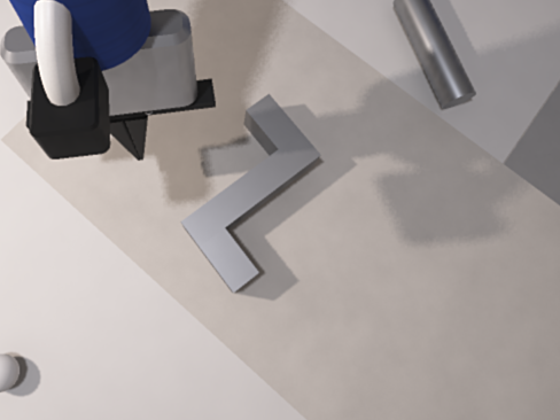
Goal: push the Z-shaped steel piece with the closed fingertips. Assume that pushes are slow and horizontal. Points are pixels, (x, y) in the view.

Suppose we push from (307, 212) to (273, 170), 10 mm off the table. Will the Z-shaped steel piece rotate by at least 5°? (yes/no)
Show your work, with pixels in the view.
In the view, it goes mostly up.
The center of mass is at (250, 192).
The push's line passes right of the center of mass.
Pushing up, right of the center of mass, turns it counterclockwise.
Answer: yes
